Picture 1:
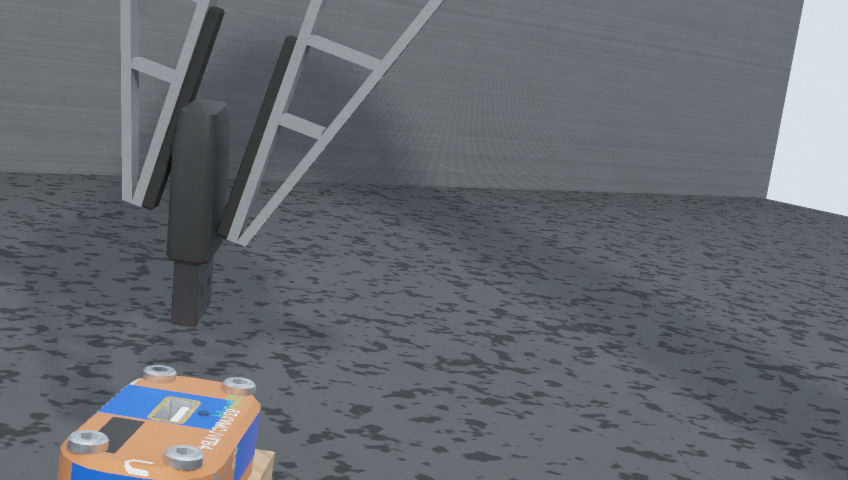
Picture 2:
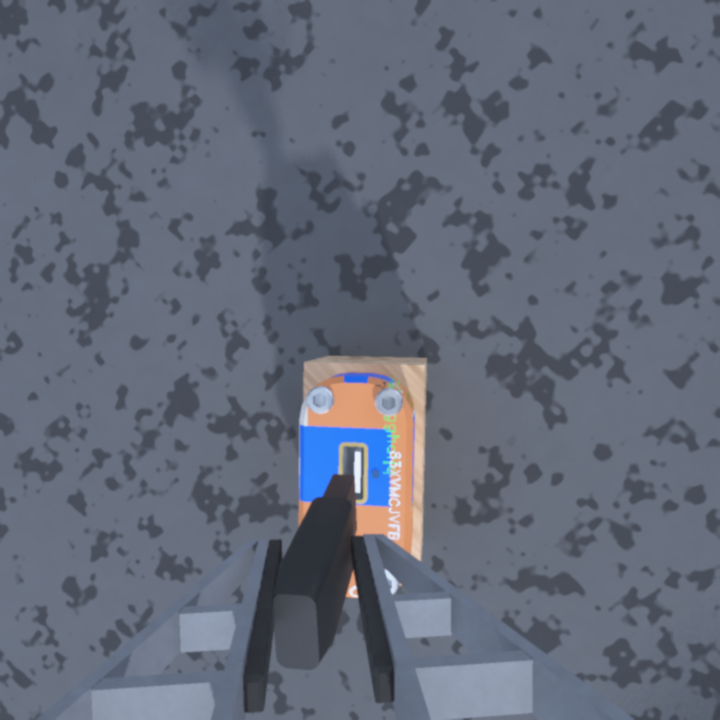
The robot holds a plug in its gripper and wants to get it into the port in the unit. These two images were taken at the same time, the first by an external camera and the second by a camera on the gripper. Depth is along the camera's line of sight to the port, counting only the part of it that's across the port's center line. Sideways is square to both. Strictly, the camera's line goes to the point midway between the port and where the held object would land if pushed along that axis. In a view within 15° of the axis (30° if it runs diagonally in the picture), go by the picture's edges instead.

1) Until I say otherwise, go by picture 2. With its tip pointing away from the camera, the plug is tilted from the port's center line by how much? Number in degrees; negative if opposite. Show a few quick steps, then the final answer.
If it were straight, the plug would be seen about 20° from end-on
It's seen about 28° from end-on
Its tail end leans 28 - 20 = 8° away from the camera, so its tip points towards the camera
Final answer: -8
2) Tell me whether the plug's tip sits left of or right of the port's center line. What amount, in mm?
right, 1.4 mm
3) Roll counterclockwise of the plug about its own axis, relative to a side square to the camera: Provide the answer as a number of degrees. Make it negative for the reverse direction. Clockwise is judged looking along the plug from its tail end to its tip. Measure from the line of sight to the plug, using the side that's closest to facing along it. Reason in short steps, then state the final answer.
Across its tip, its midline runs from (333, 501) to (356, 502)
Square to the camera, that would run from (334, 497) to (355, 506)
So it's rolled about 21° counterclockwise
Final answer: 21
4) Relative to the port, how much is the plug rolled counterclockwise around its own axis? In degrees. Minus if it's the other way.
2
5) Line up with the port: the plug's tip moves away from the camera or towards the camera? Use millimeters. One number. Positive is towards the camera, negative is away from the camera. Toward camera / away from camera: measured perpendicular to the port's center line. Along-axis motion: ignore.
0.3
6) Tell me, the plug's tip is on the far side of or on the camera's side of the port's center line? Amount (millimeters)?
far side, 0.3 mm
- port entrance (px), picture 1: (174, 409)
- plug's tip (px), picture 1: (190, 314)
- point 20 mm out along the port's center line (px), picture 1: (187, 303)
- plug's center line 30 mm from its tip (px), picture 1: (201, 151)
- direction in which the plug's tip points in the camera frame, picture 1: [-0.12, 0.94, 0.31]
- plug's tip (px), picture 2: (345, 502)
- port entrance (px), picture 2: (353, 473)
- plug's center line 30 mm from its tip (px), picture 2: (309, 595)
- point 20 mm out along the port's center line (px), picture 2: (338, 499)
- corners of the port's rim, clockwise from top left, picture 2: (342, 445), (364, 446), (363, 500), (342, 498)
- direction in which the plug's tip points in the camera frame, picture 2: [0.15, -0.21, 0.97]
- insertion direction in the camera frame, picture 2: [0.13, -0.06, 0.99]
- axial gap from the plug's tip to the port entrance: 18.4 mm
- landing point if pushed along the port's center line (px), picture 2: (357, 477)
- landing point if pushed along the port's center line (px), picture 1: (179, 412)
